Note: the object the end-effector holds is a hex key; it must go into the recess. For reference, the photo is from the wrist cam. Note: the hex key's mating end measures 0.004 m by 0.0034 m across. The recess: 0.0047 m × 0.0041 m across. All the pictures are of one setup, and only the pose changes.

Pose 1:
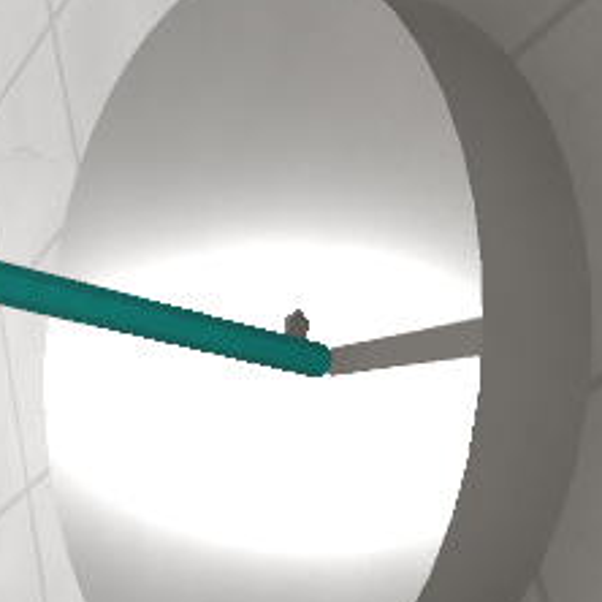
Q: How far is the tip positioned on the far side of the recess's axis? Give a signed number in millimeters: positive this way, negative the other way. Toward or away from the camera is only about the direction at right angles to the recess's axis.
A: -6.2
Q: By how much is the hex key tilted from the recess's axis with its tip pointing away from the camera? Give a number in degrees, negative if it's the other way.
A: -5
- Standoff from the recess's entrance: 0.4 mm

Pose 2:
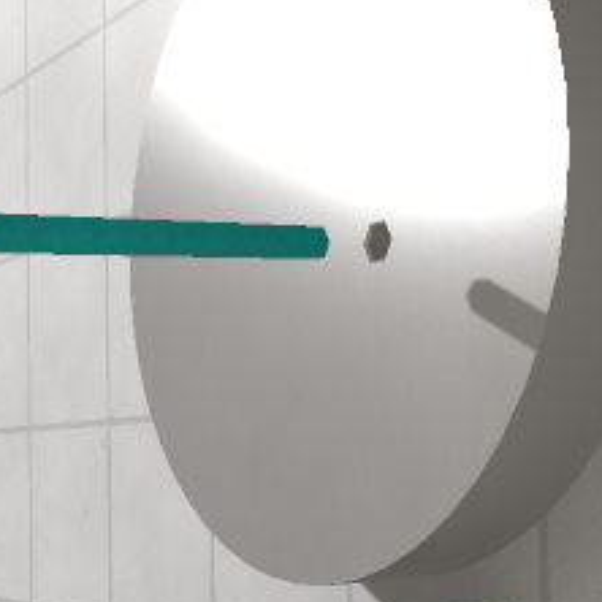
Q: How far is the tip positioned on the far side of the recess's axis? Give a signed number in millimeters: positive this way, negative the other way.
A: -4.1
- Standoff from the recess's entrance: 10.9 mm
